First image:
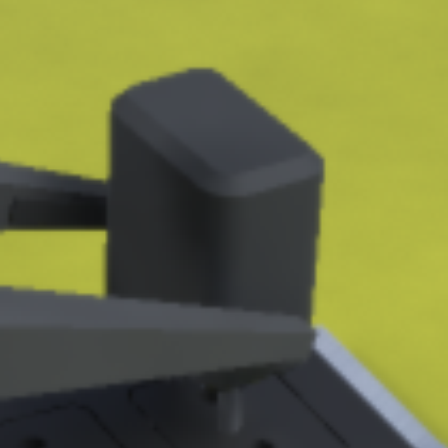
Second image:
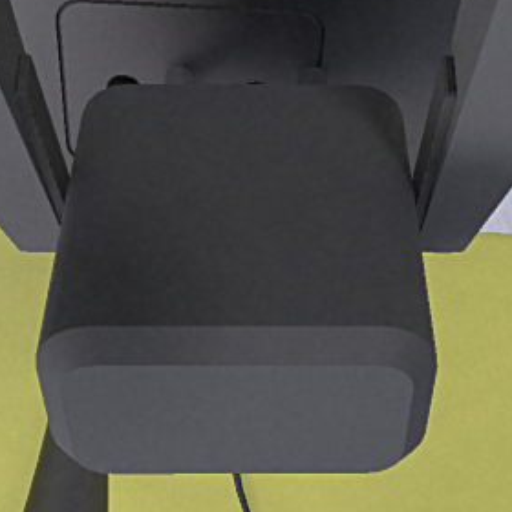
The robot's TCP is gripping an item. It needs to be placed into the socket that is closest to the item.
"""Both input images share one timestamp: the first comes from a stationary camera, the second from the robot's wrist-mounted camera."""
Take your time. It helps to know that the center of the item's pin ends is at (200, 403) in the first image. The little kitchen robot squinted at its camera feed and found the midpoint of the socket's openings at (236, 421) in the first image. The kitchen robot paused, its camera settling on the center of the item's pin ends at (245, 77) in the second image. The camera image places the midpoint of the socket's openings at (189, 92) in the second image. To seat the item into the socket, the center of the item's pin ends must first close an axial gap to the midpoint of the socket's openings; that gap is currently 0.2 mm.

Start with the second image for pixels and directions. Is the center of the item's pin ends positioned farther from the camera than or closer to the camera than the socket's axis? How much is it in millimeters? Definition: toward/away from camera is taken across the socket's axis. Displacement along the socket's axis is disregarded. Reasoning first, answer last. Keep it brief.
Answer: The second image: leading end at (245, 77), socket at (189, 92)
The first image: leading end at (200, 403), socket at (236, 421)
Let g be the gap along the axis, d the offset away from the second image's camera, and s the offset to the right in the second image
s ≈ 7.8 mm
In the second image it looks -2.9 mm out along the axis: 0.61 g + 0.79 d - 0.03 s = -2.9
In the first image it looks -6.9 mm across the axis (right is positive): 0.86 d - 0.51 s = -6.9
Solving: g = 0.0 mm, d = -3.4 mm
=> closer, 3.4 mm
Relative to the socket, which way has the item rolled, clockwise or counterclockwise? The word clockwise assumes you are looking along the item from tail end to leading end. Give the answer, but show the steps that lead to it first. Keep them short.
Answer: Across its leading end, its midline runs from (164, 76) to (326, 77)
Matched to the socket, that would run from (164, 72) to (326, 81)
So it's rolled about 3° counterclockwise
=> counterclockwise
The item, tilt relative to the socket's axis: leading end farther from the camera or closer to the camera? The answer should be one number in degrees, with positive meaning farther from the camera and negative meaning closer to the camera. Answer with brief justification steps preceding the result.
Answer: If it were straight, the item would be seen about 37° from end-on
It's seen about 37° from end-on
Its tail end leans 37 - 37 = 0°
=> 0
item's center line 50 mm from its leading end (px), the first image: (214, 168)
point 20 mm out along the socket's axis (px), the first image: (242, 330)
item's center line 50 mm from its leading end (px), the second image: (239, 349)
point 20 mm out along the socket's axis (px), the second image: (182, 185)
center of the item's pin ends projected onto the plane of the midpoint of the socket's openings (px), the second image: (245, 76)
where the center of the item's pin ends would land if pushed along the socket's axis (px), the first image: (200, 404)
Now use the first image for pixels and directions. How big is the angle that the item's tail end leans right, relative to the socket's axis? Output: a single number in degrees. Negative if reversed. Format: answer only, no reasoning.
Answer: 0
